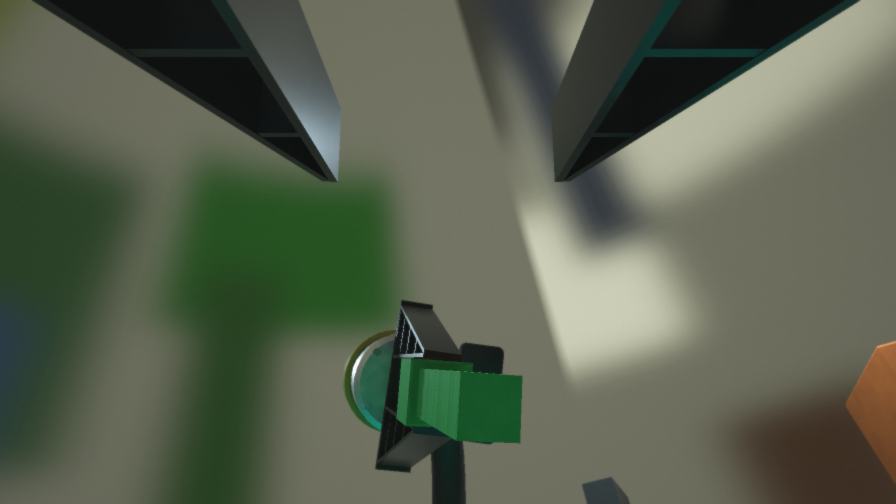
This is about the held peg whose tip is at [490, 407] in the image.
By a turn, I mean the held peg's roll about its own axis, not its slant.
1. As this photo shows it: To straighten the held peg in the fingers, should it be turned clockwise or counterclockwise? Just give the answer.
clockwise

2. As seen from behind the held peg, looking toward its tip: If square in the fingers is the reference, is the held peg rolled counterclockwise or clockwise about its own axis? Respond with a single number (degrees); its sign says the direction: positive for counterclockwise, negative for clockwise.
-4

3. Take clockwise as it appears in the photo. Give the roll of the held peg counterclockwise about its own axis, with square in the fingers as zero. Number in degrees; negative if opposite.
4
